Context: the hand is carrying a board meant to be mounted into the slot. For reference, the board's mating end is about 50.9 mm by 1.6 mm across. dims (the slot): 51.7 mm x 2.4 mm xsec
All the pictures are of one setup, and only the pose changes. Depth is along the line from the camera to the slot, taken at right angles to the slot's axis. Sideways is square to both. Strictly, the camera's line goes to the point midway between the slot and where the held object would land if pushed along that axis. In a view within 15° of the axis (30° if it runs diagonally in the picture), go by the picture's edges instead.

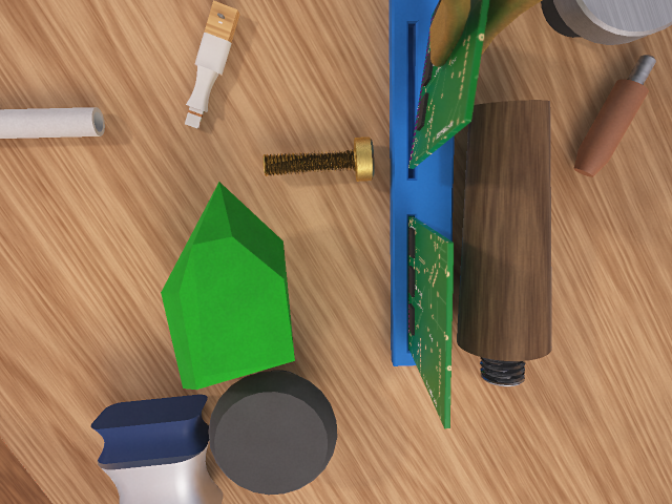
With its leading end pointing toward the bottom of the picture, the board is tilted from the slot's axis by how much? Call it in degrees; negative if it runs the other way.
+10

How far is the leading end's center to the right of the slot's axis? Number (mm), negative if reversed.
+2.0

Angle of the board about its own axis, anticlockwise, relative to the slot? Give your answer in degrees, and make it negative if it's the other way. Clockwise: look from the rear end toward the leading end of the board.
-10
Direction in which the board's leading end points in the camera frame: [-0.04, -0.01, 1.00]

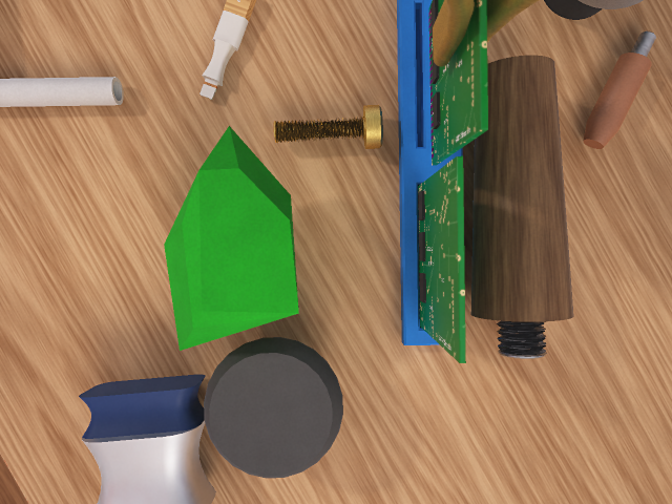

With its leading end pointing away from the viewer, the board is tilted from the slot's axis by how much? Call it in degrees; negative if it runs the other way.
+3

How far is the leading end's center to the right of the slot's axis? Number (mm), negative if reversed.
+6.1

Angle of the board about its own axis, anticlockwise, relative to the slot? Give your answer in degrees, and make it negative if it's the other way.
+1
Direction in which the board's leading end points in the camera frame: [0.02, -0.05, 1.00]

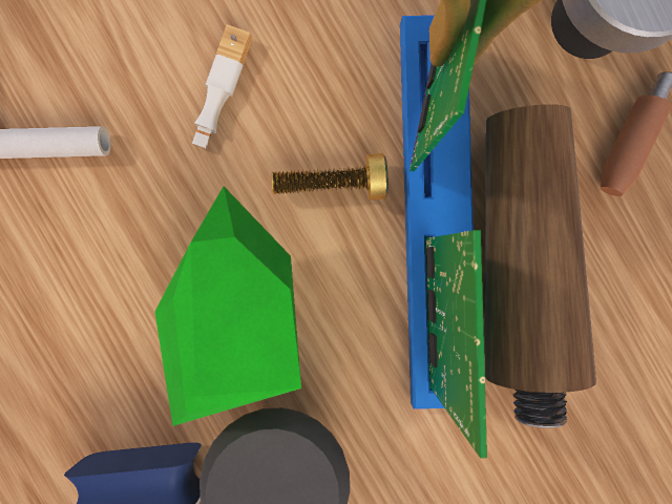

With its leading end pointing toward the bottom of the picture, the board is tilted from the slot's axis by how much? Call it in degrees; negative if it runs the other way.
+2

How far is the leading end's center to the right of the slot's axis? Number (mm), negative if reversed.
-0.3

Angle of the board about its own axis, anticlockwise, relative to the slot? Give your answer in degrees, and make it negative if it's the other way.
-13
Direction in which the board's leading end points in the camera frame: [-0.01, 0.04, 1.00]
